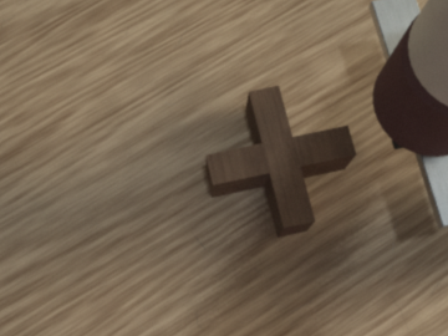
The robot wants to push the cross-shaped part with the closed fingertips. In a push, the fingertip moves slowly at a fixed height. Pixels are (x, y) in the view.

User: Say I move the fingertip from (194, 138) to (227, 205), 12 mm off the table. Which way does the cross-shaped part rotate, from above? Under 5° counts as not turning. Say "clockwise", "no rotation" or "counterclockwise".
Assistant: counterclockwise
